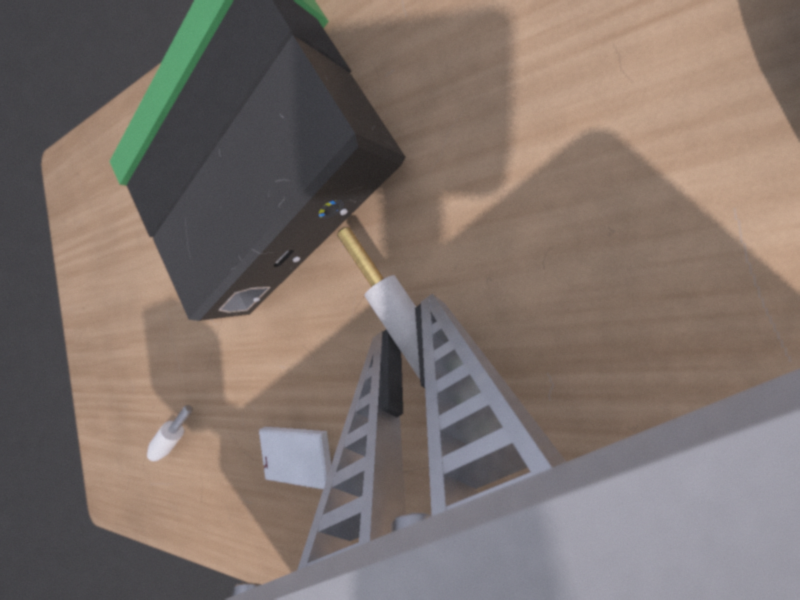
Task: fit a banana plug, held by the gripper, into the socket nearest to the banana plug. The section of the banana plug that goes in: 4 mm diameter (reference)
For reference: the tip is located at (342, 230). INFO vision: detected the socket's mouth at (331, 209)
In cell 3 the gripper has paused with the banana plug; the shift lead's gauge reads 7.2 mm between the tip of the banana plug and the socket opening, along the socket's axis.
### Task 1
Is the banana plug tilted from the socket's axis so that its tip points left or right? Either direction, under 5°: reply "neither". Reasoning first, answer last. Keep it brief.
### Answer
Tip at (342, 230)
30 mm back along its center line: (405, 324)
If it were straight, that would be at (398, 326)
The difference has a component of 7.3 px right
At about 3.98 px/mm, that's 7.3 / 3.98 = 1.8 mm
Its tail end leans asin(1.8 / 30) = 3° that way, so its tip points left
Answer: neither

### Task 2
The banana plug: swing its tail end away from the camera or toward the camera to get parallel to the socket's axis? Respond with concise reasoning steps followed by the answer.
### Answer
Tip at (342, 230)
30 mm back along its center line: (405, 324)
If it were straight, that would be at (398, 326)
The difference has a component of 2.0 px away from the camera
At about 0.67 px/mm, that's 2.0 / 0.67 = 3.0 mm
Its tail end leans asin(3.0 / 30) = 6° that way, so its tip points toward the camera
Answer: toward

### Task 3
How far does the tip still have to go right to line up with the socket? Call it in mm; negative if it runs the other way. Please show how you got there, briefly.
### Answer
Tip at (342, 230), socket at (331, 209)
Gap along the axis ≈ 7.2 mm
Pushed straight in, it lands at (329, 208)
Its miss has a component of 1.1 px left
Scale that way ≈ 3.71 px/mm
Offset = 1.1 / 3.71 = 0.3 mm
Answer: 0.3
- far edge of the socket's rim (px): (333, 212)
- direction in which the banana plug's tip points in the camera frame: [-0.55, -0.82, 0.13]
